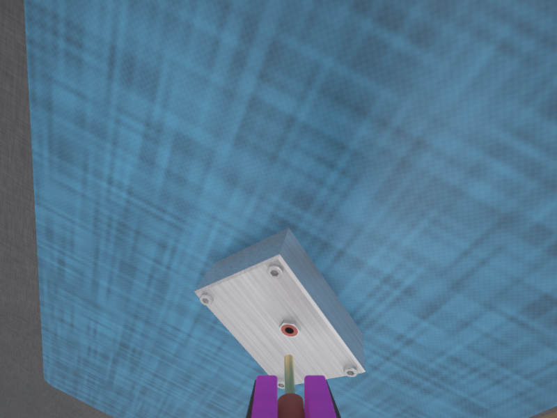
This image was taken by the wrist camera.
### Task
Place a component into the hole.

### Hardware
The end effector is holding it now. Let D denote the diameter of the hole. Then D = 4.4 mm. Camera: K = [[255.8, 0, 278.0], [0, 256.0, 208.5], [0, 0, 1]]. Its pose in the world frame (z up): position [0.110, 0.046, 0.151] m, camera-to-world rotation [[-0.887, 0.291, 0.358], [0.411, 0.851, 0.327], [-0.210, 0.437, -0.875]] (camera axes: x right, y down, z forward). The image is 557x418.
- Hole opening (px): (289, 330)
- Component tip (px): (288, 356)
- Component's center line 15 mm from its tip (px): (290, 393)
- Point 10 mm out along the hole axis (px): (285, 349)
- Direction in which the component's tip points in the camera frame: [0.00, -0.38, 0.93]
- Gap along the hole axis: 13 mm
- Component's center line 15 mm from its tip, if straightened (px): (281, 393)
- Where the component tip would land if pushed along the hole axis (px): (293, 330)

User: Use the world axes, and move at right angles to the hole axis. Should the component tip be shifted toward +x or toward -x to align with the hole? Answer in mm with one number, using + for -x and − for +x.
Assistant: -2

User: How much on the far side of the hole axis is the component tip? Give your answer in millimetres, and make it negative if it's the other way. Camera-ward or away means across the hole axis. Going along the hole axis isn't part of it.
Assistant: 0

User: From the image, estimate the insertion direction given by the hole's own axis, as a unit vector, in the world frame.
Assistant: [0.00, 0.00, -1.00]

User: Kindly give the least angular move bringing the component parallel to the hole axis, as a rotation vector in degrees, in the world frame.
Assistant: [1, 13, 0]

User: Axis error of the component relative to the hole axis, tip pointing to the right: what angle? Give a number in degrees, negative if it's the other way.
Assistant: -12

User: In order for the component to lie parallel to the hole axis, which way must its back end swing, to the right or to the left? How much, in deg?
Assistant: 12° left

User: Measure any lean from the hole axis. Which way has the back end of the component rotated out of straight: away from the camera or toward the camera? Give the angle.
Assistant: Toward the camera, 6°

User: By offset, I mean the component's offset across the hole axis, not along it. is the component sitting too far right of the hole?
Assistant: yes

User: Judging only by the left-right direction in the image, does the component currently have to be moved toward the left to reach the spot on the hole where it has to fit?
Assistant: Yes
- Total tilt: 13°
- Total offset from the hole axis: 2 mm
